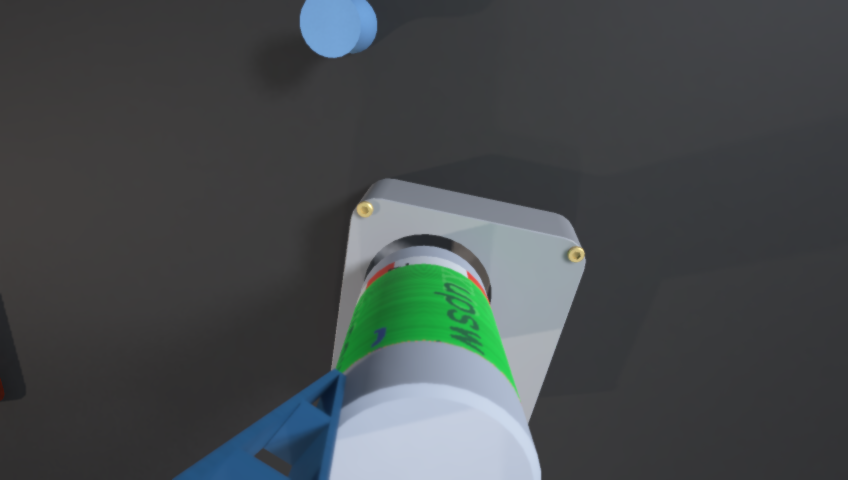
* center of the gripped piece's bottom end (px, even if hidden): [423, 305]
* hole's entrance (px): [426, 293]
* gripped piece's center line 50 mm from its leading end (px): [422, 368]
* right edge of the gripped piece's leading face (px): [480, 315]
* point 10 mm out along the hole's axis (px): [424, 305]
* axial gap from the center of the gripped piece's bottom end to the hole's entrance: 5.6 mm
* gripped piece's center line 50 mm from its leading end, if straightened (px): [405, 385]
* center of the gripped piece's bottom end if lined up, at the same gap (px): [425, 299]
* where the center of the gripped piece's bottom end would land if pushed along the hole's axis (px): [424, 298]

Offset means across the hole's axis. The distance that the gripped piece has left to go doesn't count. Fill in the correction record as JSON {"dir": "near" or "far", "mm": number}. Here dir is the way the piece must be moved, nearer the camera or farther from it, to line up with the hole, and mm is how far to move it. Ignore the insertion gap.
{"dir": "near", "mm": 2.7}

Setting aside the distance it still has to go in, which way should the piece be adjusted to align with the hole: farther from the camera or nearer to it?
Nearer

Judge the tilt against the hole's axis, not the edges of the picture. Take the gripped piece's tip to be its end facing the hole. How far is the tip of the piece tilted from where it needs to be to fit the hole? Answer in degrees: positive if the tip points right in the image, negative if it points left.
-5°

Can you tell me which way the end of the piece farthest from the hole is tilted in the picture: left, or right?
Right

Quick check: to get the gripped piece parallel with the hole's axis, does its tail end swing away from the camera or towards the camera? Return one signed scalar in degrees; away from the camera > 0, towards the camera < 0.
+8

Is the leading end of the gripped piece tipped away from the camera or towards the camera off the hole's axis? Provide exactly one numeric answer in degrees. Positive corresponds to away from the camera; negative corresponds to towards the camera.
+8
